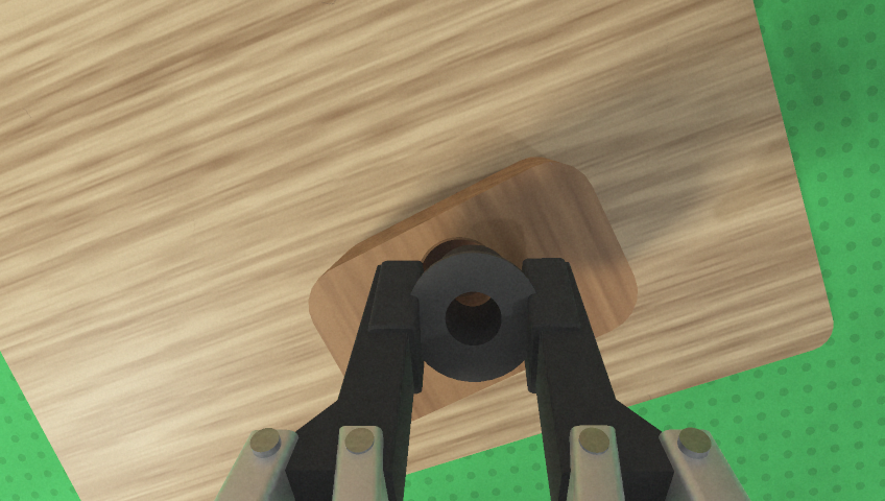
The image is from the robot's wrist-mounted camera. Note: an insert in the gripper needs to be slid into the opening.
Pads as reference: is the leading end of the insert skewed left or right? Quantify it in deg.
0 degrees
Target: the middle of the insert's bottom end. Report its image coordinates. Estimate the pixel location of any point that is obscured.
[472, 284]
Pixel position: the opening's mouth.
[459, 278]
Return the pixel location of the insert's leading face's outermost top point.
[472, 244]
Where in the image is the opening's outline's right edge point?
[498, 278]
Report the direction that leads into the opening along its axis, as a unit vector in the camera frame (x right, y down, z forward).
[0.05, -0.20, 0.98]
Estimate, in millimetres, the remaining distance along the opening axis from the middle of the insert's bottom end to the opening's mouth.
Unclear from nearly end-on: probably 2 to 18 mm. A look from the side would settle it.
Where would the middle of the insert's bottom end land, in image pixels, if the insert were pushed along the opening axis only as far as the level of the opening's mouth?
[472, 277]
